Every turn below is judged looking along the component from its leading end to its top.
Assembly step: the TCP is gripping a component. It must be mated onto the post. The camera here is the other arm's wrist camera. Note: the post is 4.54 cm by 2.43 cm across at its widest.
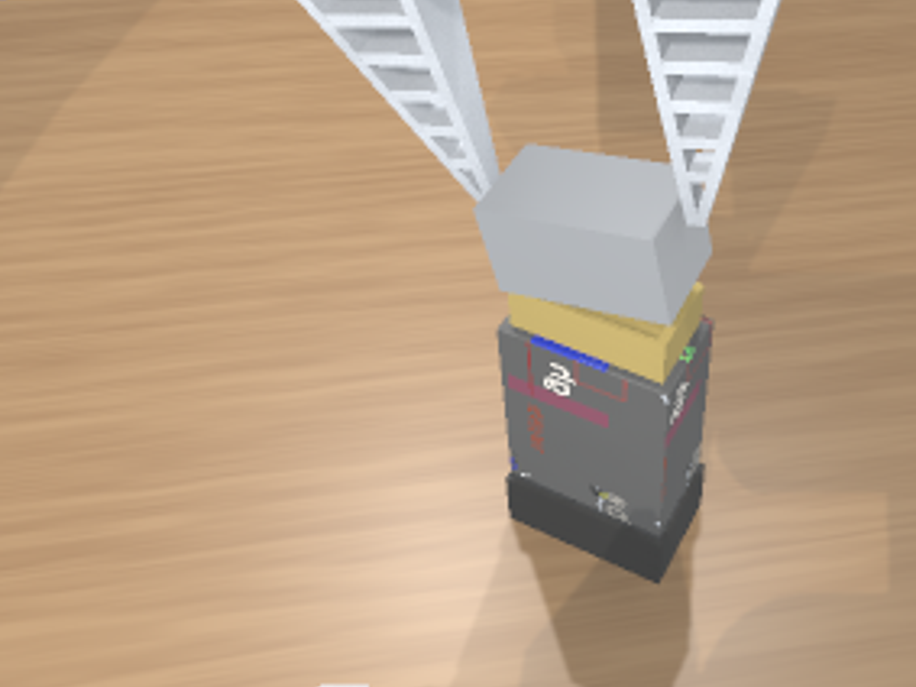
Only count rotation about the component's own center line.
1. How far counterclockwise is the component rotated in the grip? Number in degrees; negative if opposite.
7
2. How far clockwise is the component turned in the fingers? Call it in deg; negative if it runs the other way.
-7
